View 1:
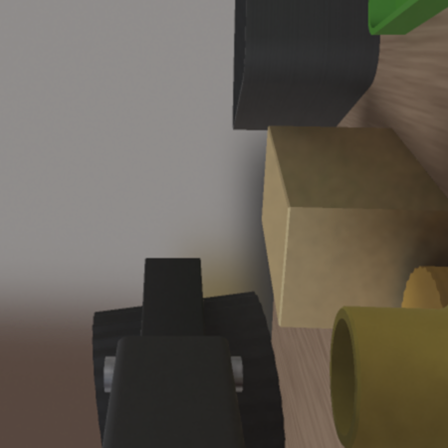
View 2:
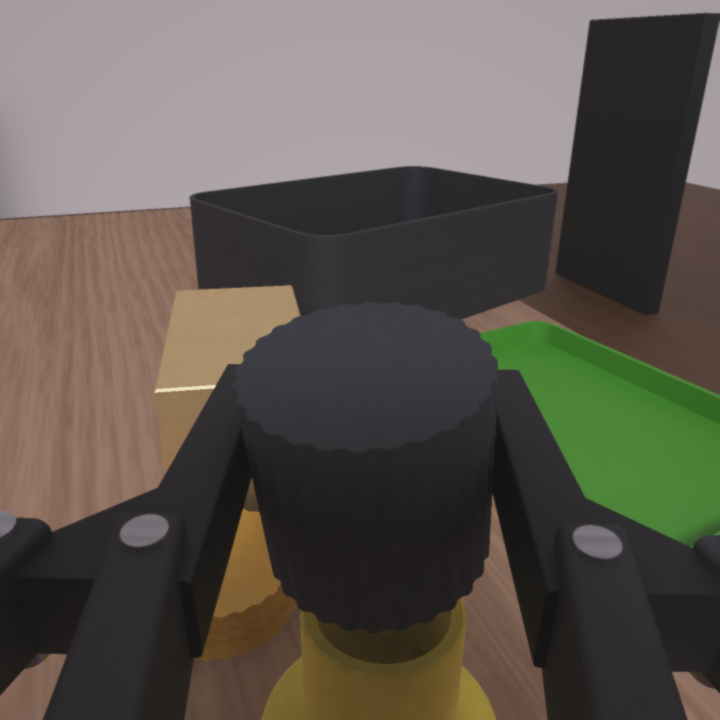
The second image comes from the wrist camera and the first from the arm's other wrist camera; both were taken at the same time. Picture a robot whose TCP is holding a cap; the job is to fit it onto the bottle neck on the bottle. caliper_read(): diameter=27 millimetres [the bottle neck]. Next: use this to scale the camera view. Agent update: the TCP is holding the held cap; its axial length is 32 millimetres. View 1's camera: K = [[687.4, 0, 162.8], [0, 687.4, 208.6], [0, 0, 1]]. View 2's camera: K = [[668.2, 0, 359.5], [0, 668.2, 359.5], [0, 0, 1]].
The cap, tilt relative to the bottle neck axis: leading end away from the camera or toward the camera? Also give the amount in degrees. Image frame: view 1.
Away, 2°
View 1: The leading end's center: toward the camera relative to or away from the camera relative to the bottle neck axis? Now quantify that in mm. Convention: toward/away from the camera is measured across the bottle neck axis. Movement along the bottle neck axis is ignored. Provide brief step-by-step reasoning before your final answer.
View 1: leading end at (265,376), bottle neck at (342,375)
View 2: leading end at (378,535), bottle neck at (383,607)
Let g be the gap along the axis, d the offset away from view 1's camera, and s the offset downward in view 1
s ≈ 0.8 mm
In view 1 it looks 14.5 mm out along the axis: 0.98 g + 0.2 d = 14.5
In view 2 it looks -1.1 mm across the axis (right is positive): -0.78 d - 0.63 s = -1.1
Solving: g = 14.6 mm, d = 0.8 mm
So: Away, 0.8 mm
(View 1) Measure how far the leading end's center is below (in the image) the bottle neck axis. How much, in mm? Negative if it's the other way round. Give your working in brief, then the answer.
Leading end at (265,376), bottle neck at (342,375)
Gap along the axis ≈ 14.7 mm
Pushed straight on, it lands at (341,379)
Its miss has a component of 4.0 px down in the image
Scale that way ≈ 5.3 px/mm
Offset = 4.0 / 5.3 = 0.8 mm
So: +0.8
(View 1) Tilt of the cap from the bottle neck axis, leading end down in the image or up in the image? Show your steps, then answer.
Leading end at (265,376)
30 mm back along its center line: (113,397)
If it were straight, that would be at (113,370)
The difference has a component of 26.0 px down in the image
At about 5.25 px/mm, that's 26.0 / 5.25 = 5.0 mm
Its back end leans asin(5.0 / 30) = 10° that way, so its leading end points up in the image
So: Up
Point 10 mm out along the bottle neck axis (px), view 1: (290,373)
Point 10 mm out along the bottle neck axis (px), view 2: (384,559)
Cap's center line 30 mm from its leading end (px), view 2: (365,375)
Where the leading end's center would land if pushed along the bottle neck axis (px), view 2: (376,607)
